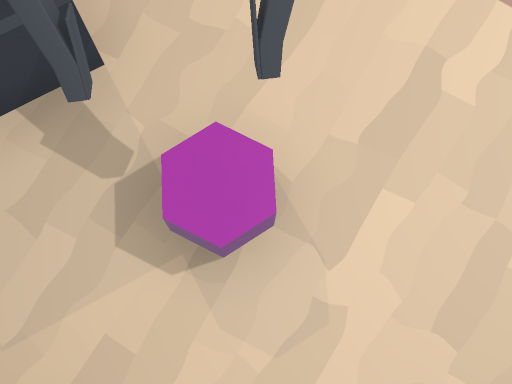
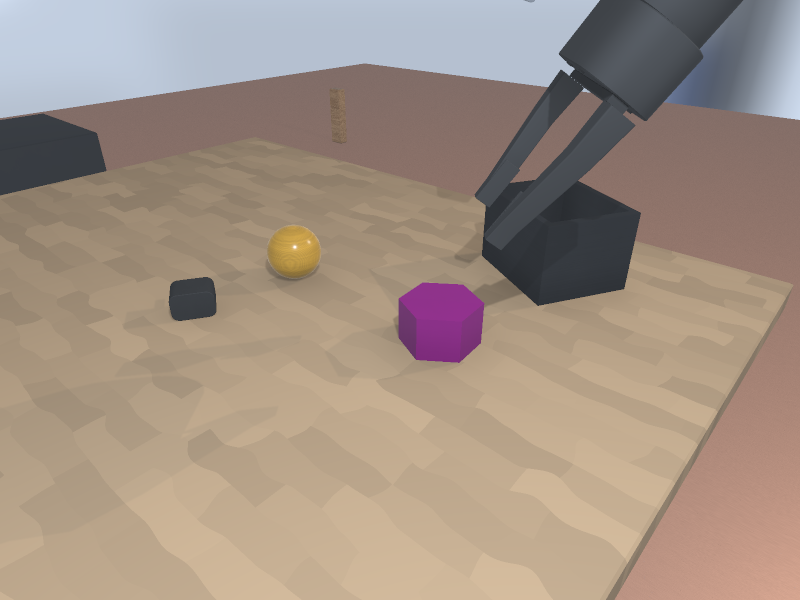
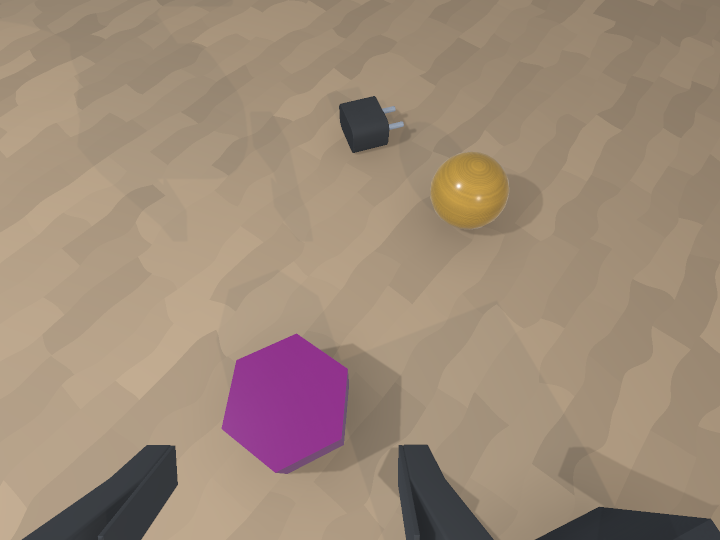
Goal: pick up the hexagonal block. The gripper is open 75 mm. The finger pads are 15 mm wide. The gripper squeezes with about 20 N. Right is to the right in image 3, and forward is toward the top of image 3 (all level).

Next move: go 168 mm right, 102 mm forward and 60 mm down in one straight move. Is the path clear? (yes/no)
yes
